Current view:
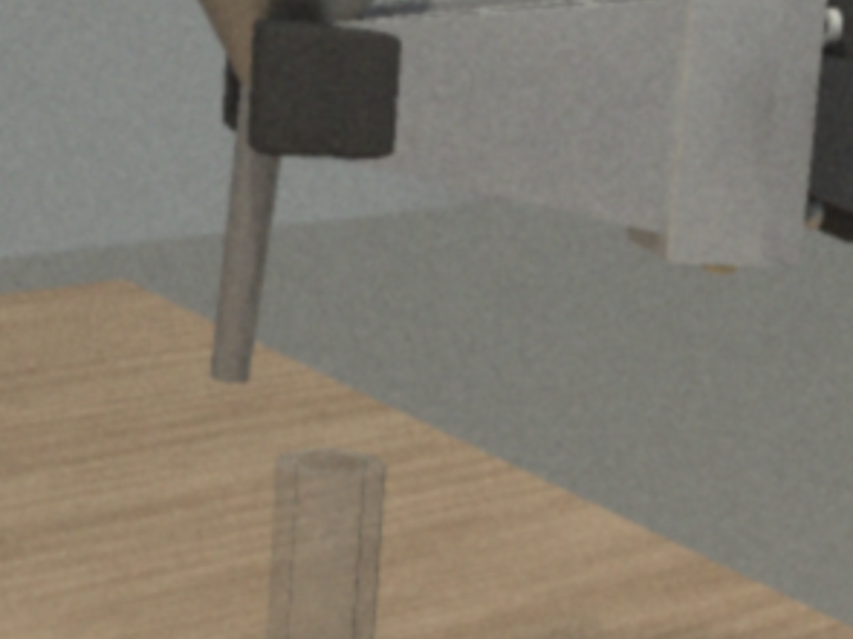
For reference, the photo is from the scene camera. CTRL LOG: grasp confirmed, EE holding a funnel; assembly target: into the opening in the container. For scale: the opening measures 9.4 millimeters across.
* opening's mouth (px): (331, 461)
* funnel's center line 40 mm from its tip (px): (267, 78)
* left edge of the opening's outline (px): (297, 459)
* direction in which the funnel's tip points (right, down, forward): [-0.16, 0.96, 0.23]
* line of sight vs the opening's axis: 75 deg
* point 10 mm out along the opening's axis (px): (335, 390)
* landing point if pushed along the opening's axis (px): (224, 473)
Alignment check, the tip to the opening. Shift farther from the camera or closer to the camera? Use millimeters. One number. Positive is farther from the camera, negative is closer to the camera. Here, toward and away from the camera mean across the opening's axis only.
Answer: 8.9
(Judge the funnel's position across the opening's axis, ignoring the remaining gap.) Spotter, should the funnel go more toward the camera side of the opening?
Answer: No
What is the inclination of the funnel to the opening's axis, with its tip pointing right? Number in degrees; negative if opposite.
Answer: -4
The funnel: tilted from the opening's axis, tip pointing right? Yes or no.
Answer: no
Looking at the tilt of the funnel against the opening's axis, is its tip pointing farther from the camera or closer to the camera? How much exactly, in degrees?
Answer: farther, 4 deg
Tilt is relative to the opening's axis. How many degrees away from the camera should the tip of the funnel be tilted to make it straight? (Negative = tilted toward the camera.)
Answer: -4°
